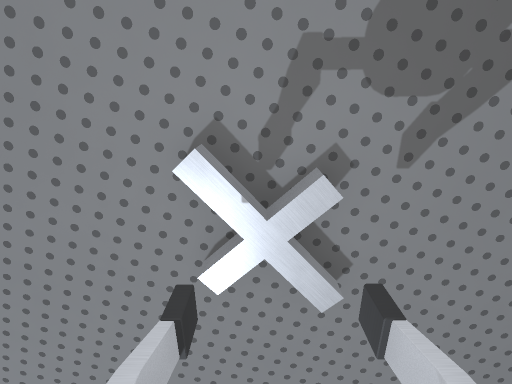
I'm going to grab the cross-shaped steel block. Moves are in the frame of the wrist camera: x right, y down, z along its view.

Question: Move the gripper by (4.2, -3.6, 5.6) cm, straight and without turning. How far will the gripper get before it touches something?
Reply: About 7.0 cm

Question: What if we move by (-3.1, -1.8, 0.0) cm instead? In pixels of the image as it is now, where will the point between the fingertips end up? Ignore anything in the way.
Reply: (221, 269)

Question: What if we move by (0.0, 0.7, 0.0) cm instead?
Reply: (278, 314)

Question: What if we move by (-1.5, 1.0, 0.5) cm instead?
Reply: (250, 316)

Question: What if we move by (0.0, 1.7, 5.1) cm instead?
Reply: (272, 295)

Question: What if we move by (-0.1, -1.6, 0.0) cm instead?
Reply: (276, 274)

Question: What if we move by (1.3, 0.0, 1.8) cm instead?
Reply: (296, 290)

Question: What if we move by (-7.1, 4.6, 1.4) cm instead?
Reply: (160, 366)
